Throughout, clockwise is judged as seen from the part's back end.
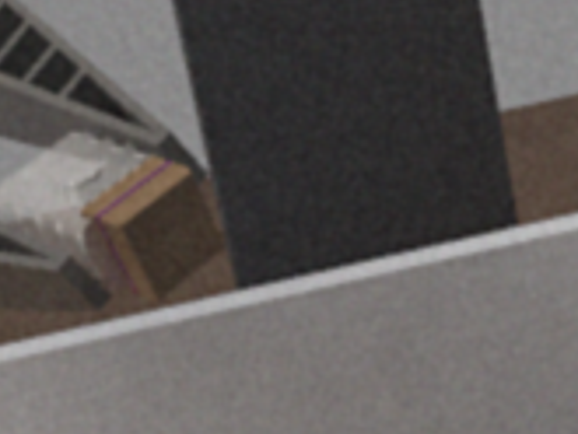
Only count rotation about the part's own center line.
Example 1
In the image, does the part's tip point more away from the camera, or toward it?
Toward
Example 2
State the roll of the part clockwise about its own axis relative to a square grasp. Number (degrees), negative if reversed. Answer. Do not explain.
-16
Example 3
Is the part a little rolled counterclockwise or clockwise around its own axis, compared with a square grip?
Counterclockwise
